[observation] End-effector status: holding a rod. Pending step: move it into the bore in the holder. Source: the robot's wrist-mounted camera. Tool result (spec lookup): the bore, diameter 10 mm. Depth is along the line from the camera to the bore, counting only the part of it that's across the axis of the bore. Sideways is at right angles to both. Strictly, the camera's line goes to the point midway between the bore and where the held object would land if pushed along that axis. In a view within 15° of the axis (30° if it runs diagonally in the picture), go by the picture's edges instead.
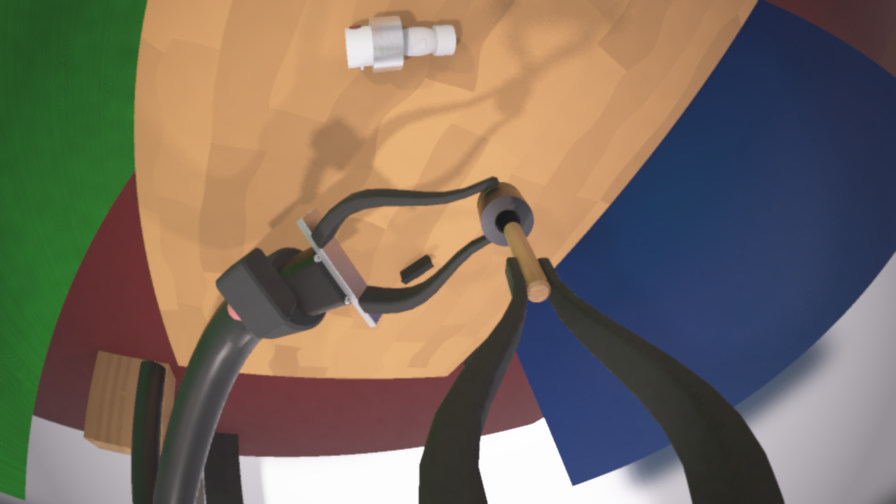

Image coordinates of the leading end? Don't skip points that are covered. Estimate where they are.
(512, 229)
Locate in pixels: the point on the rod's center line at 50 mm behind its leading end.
(536, 287)
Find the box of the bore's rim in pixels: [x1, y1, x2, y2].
[496, 211, 518, 232]
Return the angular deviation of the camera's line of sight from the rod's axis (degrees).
23°
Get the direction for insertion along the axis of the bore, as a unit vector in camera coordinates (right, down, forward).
[0.00, -0.42, 0.91]
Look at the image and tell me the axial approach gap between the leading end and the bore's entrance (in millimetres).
0.5 mm
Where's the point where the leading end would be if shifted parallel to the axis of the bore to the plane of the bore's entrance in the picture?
(512, 229)
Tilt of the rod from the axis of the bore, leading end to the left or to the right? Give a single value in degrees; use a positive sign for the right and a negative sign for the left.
0
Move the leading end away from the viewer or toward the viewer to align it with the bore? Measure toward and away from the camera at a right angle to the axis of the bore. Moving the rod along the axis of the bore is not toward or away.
Toward
